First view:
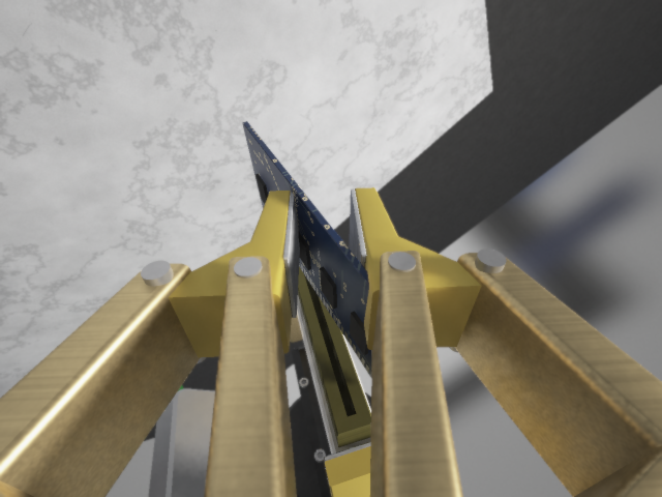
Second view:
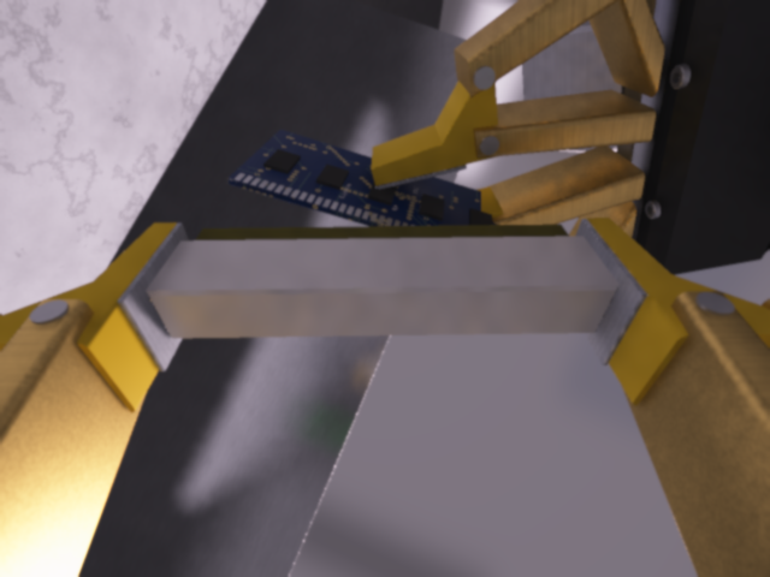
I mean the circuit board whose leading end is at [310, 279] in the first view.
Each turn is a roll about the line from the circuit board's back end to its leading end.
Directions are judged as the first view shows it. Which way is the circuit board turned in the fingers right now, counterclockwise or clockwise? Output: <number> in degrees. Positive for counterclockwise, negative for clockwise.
27.7
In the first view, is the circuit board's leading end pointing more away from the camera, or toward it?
away
